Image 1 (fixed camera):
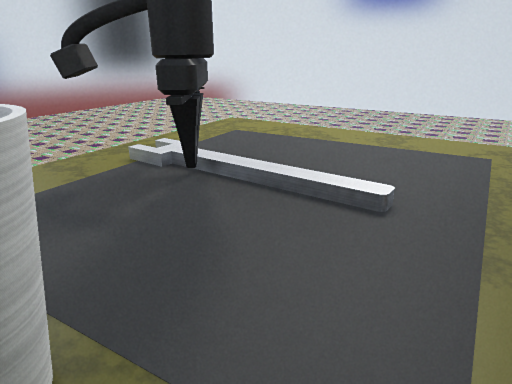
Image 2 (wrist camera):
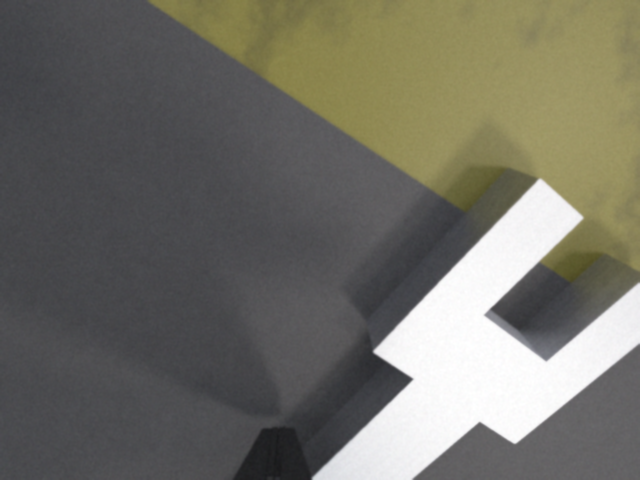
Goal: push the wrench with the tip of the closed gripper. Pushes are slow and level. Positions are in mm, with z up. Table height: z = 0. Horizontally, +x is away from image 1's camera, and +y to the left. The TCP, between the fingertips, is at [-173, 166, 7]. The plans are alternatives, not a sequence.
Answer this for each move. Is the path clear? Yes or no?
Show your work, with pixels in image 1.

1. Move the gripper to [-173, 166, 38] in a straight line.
Path of the gripper's tip: [191, 166] to [189, 136]
Height above the table: 7 mm to 38 mm
Nothing is in the way.
Answer: Yes

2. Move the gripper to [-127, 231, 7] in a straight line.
Path of the gripper's tip: [191, 166] to [139, 155]
Height above the table: 7 mm to 7 mm
After 37 mm, a finger hits the wrench at [162, 153].
Answer: No
